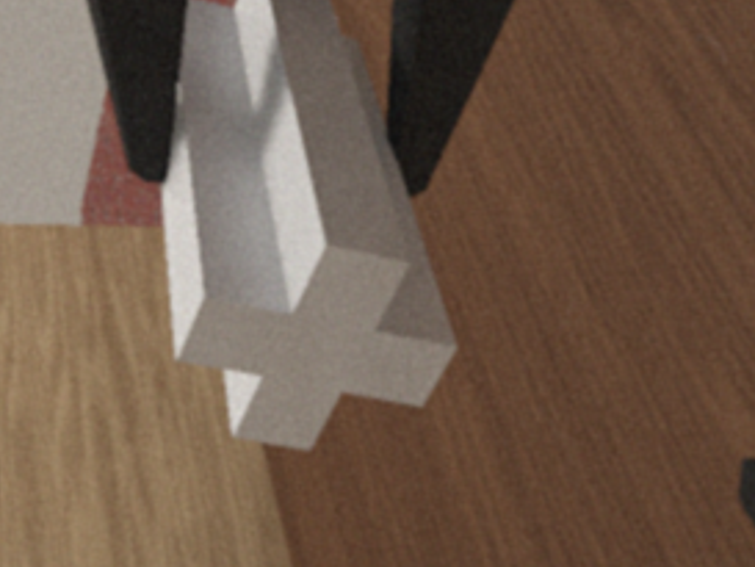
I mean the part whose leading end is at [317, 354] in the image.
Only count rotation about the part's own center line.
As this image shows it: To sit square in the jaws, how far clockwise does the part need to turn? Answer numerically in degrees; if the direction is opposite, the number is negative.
-7.4

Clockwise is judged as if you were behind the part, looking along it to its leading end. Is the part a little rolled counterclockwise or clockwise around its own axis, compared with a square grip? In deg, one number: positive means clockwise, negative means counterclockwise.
-7.4

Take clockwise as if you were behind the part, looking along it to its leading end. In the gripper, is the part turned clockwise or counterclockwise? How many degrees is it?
Counterclockwise, 7.4 degrees
